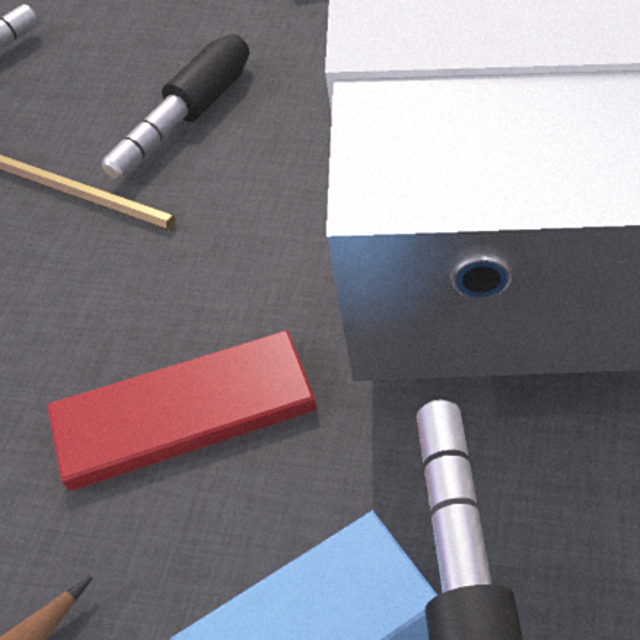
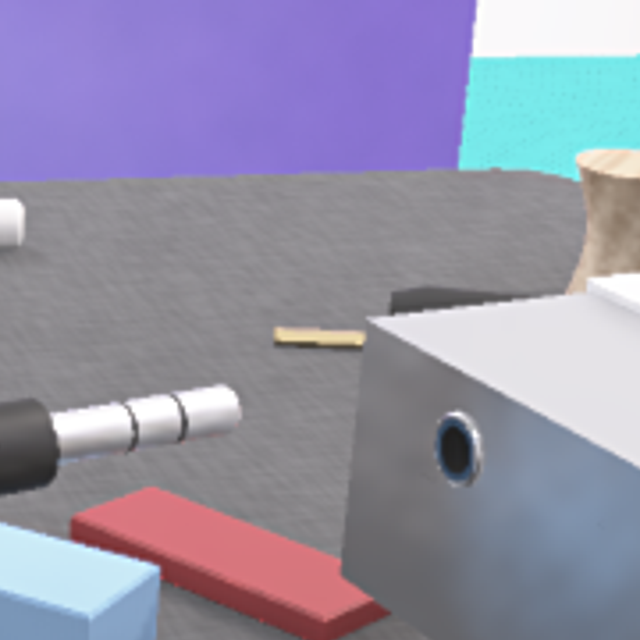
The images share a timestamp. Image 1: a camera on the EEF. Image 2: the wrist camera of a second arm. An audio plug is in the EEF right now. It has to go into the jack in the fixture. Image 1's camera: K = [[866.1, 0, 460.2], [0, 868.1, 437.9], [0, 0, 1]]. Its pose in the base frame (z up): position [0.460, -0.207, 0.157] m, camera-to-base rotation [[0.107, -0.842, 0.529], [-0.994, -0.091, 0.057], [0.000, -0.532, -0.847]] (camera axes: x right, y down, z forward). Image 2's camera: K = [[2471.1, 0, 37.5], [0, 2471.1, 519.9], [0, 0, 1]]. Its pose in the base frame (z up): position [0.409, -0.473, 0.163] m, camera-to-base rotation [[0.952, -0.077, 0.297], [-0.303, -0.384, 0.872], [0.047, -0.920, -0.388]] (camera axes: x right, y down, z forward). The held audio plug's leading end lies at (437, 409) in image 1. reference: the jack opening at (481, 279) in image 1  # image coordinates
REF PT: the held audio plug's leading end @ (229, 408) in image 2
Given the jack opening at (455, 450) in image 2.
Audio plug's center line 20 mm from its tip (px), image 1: (458, 532)
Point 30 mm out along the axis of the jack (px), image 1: (493, 428)
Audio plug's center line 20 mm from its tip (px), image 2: (101, 431)
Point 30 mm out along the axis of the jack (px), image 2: (263, 479)
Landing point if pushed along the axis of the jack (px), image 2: (424, 382)
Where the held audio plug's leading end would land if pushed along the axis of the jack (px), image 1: (431, 253)

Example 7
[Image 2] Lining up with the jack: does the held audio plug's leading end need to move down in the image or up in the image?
Down

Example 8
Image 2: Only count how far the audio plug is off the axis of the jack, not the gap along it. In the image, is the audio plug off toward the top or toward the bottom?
Top

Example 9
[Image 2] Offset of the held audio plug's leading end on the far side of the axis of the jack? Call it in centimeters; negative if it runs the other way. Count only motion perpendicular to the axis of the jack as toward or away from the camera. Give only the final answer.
0.49

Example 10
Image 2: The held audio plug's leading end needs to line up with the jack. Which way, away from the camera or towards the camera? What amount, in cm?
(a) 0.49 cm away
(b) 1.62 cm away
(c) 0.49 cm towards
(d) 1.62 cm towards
c

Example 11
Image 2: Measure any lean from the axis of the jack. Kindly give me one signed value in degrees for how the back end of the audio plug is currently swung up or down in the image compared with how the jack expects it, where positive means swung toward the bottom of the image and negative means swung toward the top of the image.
+2°

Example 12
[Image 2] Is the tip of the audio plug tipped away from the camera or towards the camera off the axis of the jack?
Away

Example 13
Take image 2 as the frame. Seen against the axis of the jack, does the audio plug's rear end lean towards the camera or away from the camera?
Towards

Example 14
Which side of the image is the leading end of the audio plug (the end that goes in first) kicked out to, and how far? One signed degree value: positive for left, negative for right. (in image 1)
6°

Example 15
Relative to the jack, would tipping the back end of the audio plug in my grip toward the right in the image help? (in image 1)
No
